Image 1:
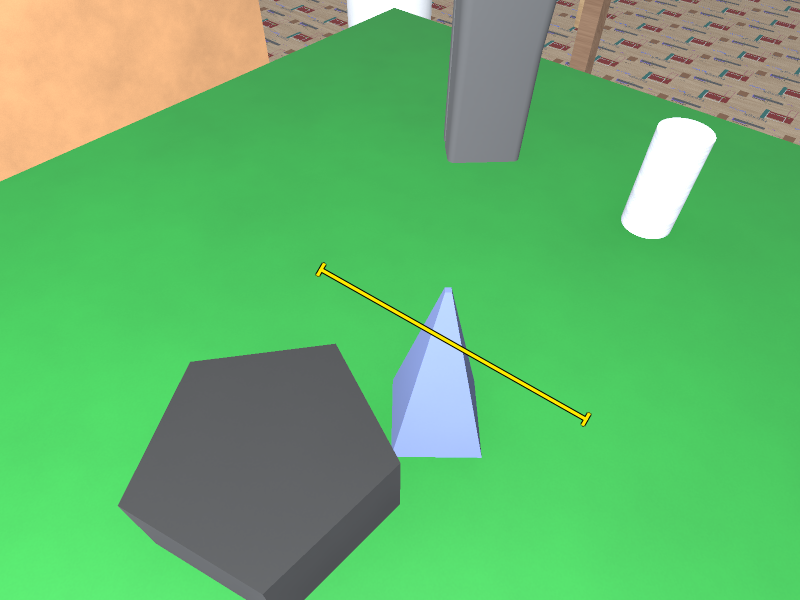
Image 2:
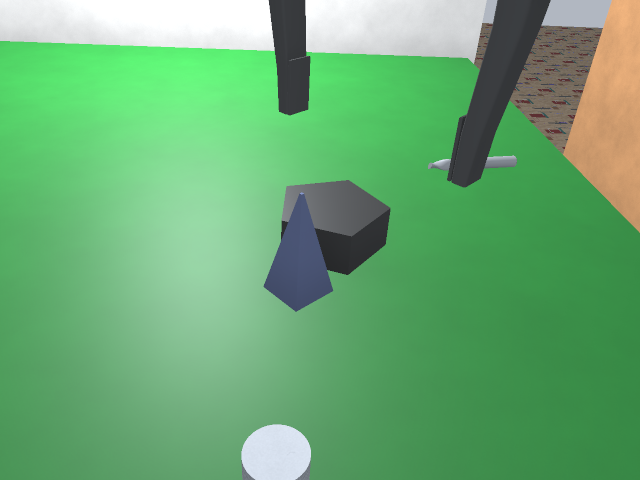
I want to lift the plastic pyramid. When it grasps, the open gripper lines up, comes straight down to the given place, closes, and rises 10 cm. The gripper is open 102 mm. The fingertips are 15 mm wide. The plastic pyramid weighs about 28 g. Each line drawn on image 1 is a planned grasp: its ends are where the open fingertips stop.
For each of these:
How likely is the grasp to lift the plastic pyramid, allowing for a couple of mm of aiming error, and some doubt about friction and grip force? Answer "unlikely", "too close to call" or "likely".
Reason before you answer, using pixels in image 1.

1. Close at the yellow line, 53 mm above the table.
Open fingertips: [320, 269] and [586, 419]
Way in: clear.
The fingers overlap it by 22 mm from their tips.
Width at the pads: 15 mm
Once gripped, the pads press on it about 15° from head-on.
Weight: about 28 g
Center of mass: [437, 390], 0 mm horizontally from the middle of where it's gripped
The pads can hold that.
Answer: likely
